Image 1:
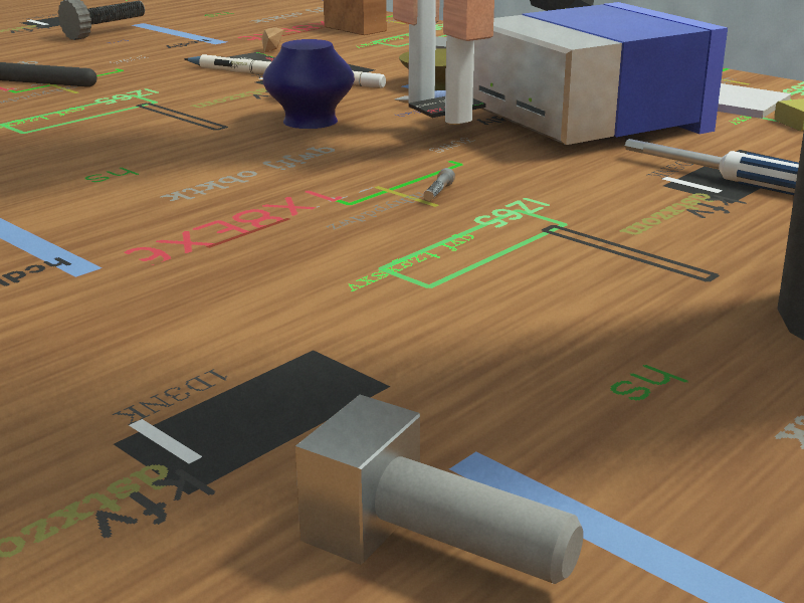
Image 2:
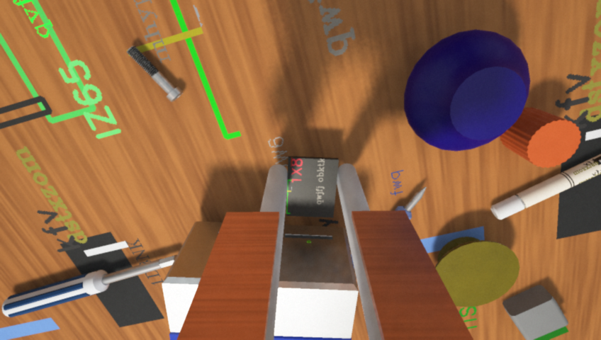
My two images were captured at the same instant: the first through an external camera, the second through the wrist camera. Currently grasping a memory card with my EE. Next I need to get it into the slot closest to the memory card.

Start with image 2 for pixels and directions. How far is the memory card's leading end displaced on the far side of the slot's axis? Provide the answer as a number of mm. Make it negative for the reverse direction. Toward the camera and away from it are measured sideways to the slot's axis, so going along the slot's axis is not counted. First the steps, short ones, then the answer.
Image 2: leading end at (309, 215), slot at (308, 236)
Image 1: leading end at (473, 100), slot at (491, 93)
Let g be the gap along the axis, d the offset away from image 2's camera, and s the offset to the right in image 2
s ≈ -0.1 mm
In image 2 it looks 10.4 mm out along the axis: 0.8 g + 0.6 d = 10.4
In image 1 it looks 2.2 mm across the axis (down is positive): 0.94 d - 0.35 s = 2.2
Solving: g = 11.3 mm, d = 2.3 mm
So: 2.3
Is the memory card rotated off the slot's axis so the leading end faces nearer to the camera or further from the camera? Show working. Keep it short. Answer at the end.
Leading end at (309, 215)
30 mm back along its center line: (313, 161)
If it were straight, that would be at (313, 162)
The difference has a component of 0.9 px further from the camera
At about 0.84 px/mm, that's 0.9 / 0.84 = 1.1 mm
Its rear end leans asin(1.1 / 30) = 2° that way, so its leading end points nearer to the camera
So: Nearer
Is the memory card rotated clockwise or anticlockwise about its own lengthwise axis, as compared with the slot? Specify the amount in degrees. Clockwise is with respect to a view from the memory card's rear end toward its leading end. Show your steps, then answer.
Across its leading end, its midline runs from (286, 214) to (333, 216)
Matched to the slot, that would run from (286, 214) to (333, 216)
So it's rolled about 0°
So: 0 degrees
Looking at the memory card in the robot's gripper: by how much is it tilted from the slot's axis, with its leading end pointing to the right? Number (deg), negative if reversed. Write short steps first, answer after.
Leading end at (309, 215)
30 mm back along its center line: (313, 161)
If it were straight, that would be at (313, 162)
The difference has a component of 0.2 px to the left
At about 2.1 px/mm, that's 0.2 / 2.1 = 0.1 mm
Its rear end leans asin(0.1 / 30) = 0° that way
So: 0
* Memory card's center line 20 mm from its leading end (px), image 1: (440, 106)
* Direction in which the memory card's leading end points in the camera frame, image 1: [0.87, -0.24, 0.42]
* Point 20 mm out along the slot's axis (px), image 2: (310, 203)
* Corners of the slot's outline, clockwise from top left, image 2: (285, 234), (331, 236), (332, 239), (285, 237)
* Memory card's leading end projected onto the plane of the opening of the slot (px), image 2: (308, 234)
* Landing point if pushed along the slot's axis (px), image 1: (491, 97)
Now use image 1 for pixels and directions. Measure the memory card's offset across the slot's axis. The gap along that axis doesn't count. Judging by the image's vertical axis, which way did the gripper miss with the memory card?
Down
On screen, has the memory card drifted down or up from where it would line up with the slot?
Down
